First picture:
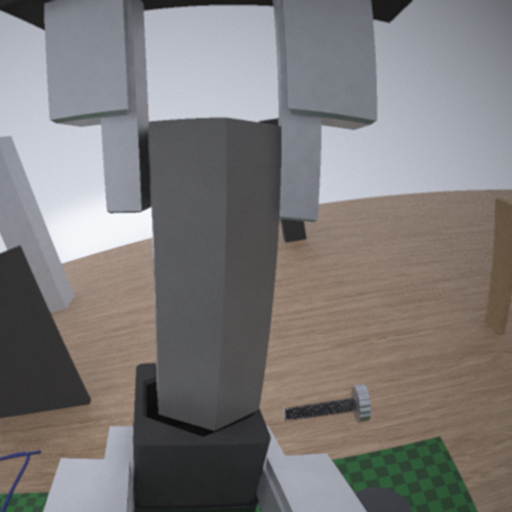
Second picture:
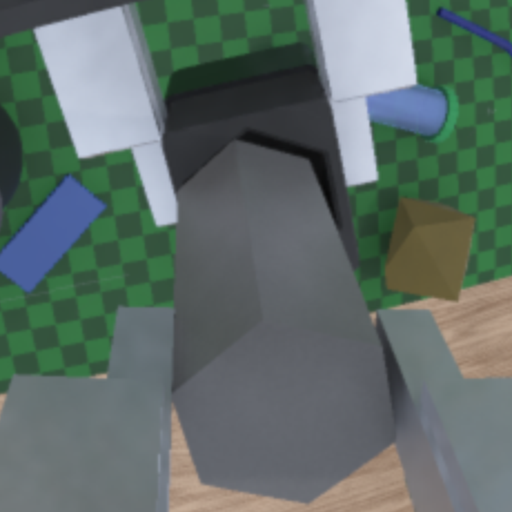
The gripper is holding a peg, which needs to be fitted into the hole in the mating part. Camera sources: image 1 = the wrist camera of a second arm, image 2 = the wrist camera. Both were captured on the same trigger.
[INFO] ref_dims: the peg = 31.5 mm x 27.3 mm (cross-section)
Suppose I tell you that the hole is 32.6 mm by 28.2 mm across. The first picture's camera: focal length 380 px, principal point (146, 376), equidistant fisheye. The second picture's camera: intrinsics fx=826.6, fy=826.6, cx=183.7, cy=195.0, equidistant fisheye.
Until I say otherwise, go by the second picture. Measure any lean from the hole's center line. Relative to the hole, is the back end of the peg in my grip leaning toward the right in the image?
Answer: Yes
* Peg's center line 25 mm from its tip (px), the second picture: (261, 264)
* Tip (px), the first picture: (206, 394)
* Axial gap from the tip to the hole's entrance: 0.7 mm
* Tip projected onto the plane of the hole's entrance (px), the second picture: (251, 208)
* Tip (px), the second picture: (251, 210)
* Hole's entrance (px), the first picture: (196, 397)
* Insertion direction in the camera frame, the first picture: [0.00, 0.85, 0.52]
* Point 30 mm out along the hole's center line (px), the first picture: (204, 296)
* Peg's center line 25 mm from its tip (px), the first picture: (209, 312)
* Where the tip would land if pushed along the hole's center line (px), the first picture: (205, 397)
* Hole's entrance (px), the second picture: (264, 205)
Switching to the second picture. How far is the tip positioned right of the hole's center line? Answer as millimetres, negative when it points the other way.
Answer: -2.7
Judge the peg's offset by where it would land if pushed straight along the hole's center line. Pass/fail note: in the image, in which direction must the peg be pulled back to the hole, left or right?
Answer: Right
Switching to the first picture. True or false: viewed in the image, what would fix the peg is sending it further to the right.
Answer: False
